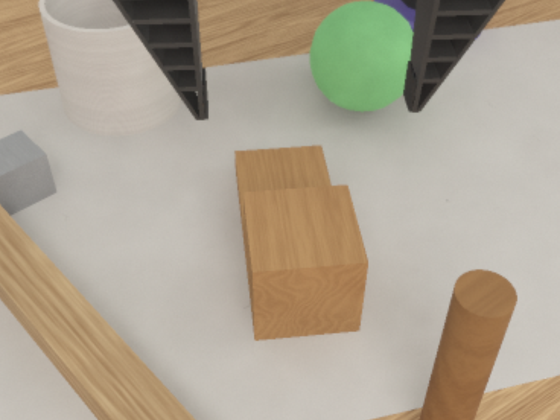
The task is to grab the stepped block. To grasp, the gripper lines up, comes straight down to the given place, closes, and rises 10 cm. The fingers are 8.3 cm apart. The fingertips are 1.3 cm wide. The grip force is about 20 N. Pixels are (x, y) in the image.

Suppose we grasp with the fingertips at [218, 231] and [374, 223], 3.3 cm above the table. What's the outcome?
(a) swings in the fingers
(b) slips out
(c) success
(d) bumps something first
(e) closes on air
c
